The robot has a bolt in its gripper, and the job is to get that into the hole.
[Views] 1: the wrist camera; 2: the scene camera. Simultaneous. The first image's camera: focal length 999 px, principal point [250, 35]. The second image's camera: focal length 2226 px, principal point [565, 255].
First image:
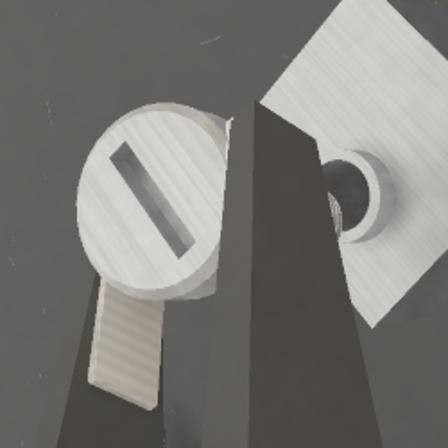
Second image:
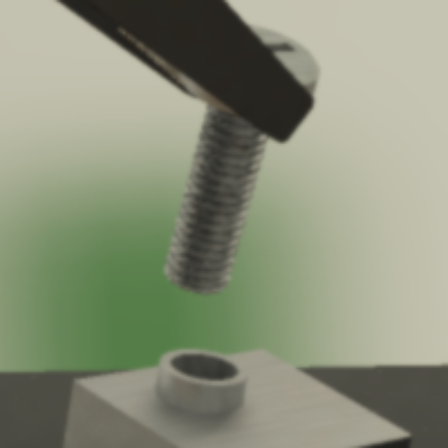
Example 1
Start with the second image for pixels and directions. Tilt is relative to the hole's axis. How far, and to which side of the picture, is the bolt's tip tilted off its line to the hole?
4° to the left
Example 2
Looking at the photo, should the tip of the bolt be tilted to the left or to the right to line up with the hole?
To the right.
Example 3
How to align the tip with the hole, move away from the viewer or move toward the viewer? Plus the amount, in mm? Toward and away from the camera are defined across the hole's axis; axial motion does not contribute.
7.5 mm away
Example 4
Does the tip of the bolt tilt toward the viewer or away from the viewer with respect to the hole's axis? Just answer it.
away
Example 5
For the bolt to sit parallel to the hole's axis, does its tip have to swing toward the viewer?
yes
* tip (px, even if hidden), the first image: [308, 222]
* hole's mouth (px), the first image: [338, 195]
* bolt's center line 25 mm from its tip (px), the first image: [255, 214]
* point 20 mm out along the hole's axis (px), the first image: [291, 195]
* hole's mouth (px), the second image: [204, 366]
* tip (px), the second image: [195, 278]
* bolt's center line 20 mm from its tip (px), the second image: [215, 205]
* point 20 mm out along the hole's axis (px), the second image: [217, 291]
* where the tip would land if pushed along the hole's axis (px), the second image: [179, 374]
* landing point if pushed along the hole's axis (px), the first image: [367, 220]
